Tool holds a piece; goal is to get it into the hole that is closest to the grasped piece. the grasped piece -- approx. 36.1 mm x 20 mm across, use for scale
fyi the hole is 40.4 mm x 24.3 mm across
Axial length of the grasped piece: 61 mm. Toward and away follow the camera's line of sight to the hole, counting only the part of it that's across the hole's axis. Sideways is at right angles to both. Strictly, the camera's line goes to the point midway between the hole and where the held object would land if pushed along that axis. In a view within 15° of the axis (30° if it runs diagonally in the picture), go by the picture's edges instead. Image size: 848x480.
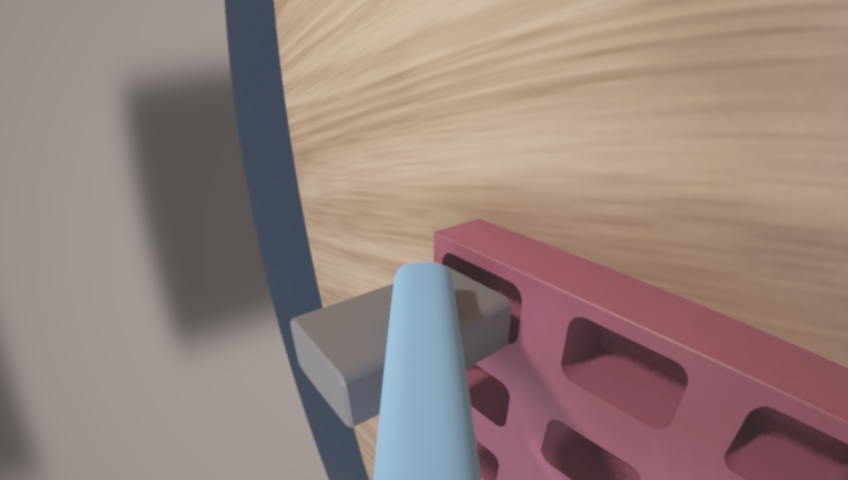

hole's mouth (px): x=477, y=297
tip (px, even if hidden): x=473, y=304
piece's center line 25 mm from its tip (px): x=417, y=329
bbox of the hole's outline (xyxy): [442, 254, 521, 343]
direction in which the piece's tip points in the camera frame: [0.79, -0.24, 0.56]
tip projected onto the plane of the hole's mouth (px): x=480, y=301
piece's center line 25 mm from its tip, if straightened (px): x=417, y=329
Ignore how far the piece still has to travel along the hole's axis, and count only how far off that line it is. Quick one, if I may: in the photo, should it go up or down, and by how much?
Up, 1.7 mm
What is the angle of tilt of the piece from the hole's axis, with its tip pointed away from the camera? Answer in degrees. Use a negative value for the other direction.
0.0
